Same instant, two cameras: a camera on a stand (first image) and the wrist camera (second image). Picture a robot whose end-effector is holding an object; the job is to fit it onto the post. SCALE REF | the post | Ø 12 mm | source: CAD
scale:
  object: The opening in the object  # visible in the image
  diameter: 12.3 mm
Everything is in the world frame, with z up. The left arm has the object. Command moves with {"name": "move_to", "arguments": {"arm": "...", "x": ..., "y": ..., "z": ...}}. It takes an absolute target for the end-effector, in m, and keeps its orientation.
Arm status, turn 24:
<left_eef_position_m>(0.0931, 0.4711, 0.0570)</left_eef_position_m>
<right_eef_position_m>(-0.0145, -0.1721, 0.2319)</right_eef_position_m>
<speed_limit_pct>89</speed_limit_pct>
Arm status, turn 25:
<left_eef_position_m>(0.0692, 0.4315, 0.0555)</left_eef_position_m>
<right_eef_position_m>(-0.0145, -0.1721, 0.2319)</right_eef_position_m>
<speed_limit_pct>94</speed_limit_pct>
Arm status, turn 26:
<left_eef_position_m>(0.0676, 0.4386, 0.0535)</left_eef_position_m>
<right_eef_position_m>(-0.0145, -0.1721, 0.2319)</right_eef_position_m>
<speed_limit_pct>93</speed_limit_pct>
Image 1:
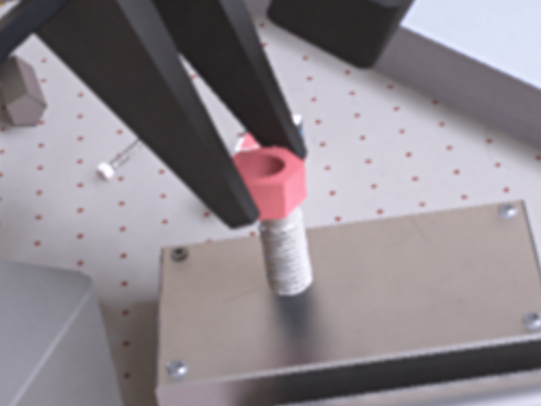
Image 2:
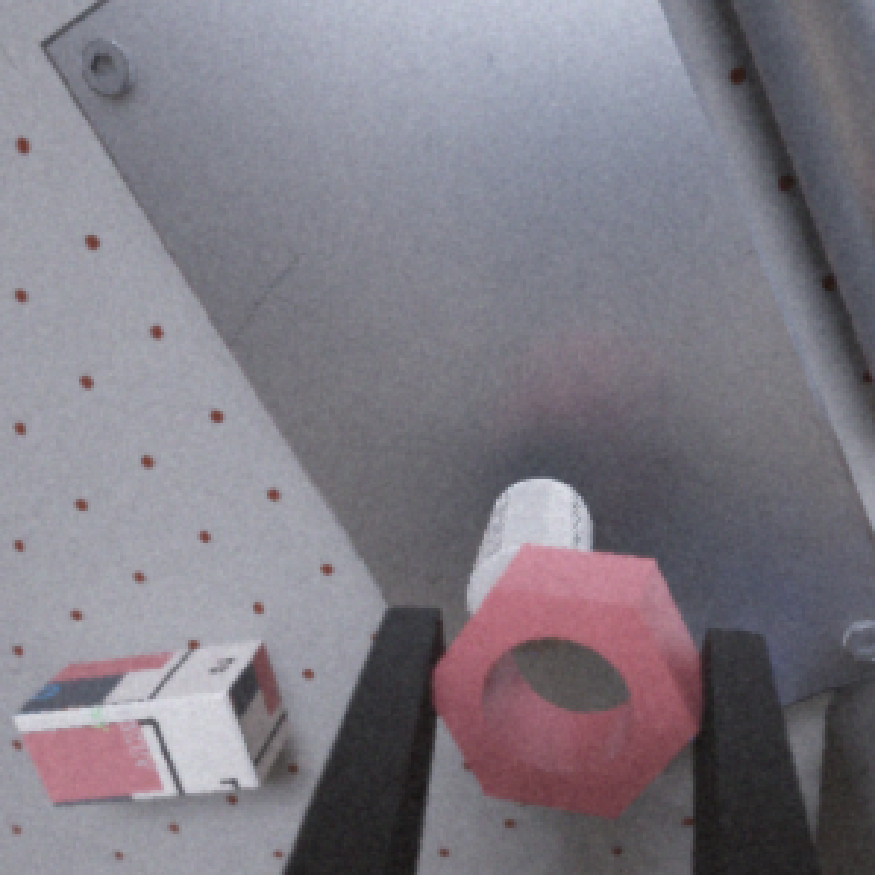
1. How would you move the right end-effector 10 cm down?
{"name": "move_to", "arguments": {"arm": "right", "x": -0.0145, "y": -0.1721, "z": 0.1319}}
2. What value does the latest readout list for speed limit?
93%
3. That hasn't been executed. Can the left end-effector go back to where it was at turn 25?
{"name": "move_to", "arguments": {"arm": "left", "x": 0.0692, "y": 0.4315, "z": 0.0555}}
